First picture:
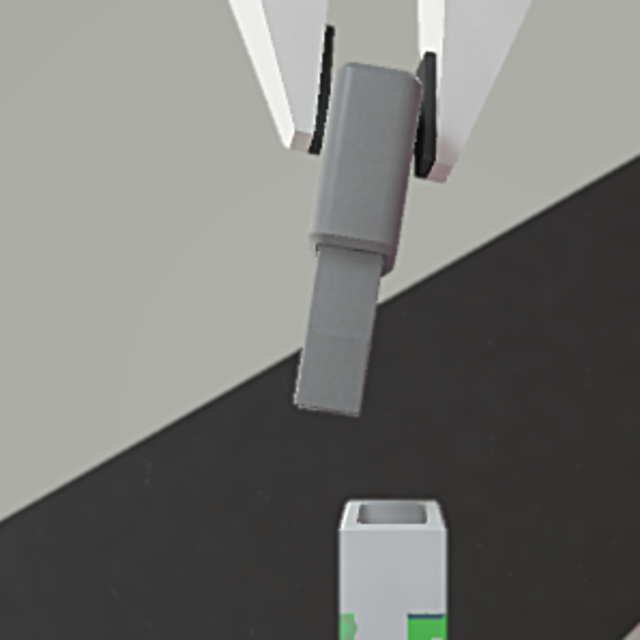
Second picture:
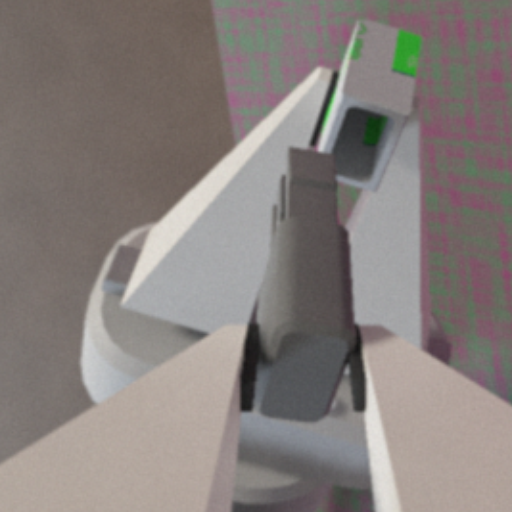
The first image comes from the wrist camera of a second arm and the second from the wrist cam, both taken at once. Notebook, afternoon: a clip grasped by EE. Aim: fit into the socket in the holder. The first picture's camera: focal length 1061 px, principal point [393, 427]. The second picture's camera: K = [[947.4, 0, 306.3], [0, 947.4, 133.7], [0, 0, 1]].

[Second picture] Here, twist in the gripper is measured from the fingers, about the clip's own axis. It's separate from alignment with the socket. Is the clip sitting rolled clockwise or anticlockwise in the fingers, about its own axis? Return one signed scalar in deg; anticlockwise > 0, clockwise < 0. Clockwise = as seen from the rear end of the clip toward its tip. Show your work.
Across its tip, its midline runs from [279, 179] to [325, 187]
Square in the fingers, that would run from [279, 183] to [326, 183]
So it's rolled about 12° clockwise
=> -12
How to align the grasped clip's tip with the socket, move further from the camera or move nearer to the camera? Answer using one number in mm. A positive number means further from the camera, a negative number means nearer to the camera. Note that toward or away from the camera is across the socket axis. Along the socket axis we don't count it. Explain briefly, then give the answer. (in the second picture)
The second picture: tip at [302, 183], socket at [359, 145]
The first picture: tip at [328, 410], socket at [393, 512]
Let g be the gap along the axis, d the offset away from the second picture's camera, and s the offset to the right in the second picture
s ≈ -8.1 mm
In the second picture it looks 8.1 mm out along the axis: 0.66 g + 0.75 d + 0.03 s = 8.1
In the first picture it looks 12.9 mm out along the axis: 0.99 g - 0.16 d + 0.02 s = 12.9
Solving: g = 13.1 mm, d = -0.4 mm
=> 0.4
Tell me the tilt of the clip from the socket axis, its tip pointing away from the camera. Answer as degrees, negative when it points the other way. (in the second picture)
5
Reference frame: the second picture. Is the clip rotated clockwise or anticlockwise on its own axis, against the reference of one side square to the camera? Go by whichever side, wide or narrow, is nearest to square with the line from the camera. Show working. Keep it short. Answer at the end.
Across its tip, its midline runs from [279, 179] to [325, 187]
Square to the camera, that would run from [279, 183] to [326, 183]
So it's rolled about 12° clockwise
=> Clockwise
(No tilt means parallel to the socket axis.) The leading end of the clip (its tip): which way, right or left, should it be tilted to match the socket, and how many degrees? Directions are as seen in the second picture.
Right, 9°
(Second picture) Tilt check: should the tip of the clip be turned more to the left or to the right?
right
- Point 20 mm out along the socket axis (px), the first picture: [393, 355]
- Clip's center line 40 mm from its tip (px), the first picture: [377, 99]
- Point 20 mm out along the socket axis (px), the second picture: [343, 225]
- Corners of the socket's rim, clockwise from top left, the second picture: [348, 103], [397, 118], [369, 185], [323, 171]
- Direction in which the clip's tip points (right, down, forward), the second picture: [0.00, -0.60, 0.80]
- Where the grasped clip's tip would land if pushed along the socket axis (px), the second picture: [315, 133]
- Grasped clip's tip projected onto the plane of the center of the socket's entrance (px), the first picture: [328, 513]
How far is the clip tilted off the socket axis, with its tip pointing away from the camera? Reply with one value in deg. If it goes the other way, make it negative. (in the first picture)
-6
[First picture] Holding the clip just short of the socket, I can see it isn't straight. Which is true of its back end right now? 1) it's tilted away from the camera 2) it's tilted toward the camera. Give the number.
1
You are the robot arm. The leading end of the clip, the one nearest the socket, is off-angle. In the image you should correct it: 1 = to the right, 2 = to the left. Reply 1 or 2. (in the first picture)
1
